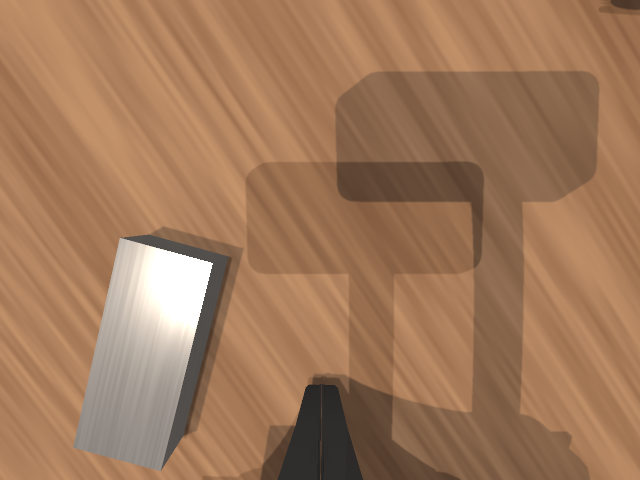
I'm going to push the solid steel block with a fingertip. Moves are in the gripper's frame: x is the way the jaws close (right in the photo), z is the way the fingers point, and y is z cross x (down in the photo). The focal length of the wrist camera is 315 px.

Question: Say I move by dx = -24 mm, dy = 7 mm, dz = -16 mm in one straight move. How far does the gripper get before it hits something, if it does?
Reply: All the way

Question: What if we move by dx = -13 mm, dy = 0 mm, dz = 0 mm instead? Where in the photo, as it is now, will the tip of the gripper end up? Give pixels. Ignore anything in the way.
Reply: (282, 388)

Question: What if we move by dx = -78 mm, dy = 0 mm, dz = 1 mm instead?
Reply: (85, 382)

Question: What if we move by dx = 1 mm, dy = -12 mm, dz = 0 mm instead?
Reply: (325, 366)

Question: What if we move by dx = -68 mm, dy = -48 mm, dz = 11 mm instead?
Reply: (77, 243)
